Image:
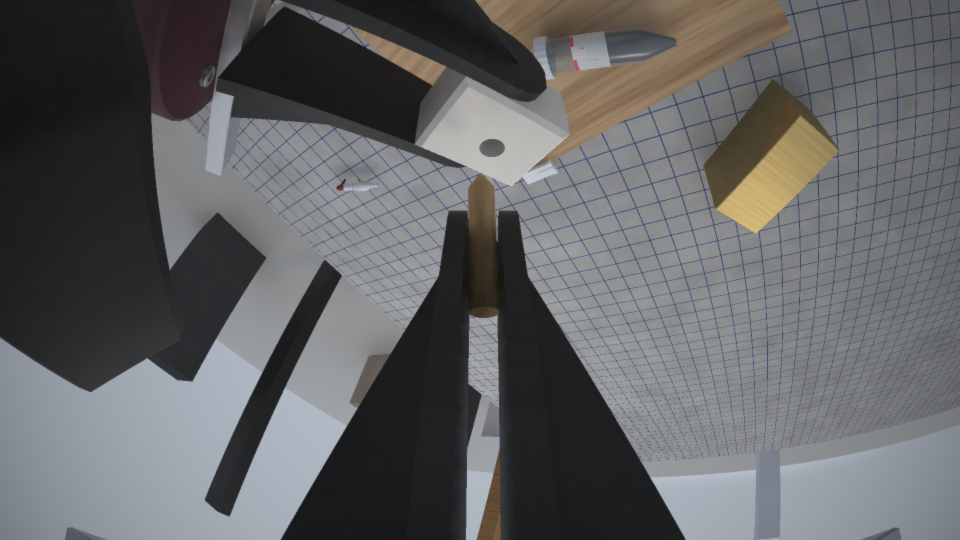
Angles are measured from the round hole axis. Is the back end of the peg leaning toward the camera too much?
No

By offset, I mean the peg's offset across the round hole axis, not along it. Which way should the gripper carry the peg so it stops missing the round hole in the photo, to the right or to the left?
It should carry it to the right.

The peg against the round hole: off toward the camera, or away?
toward the camera

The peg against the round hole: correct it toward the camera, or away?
away
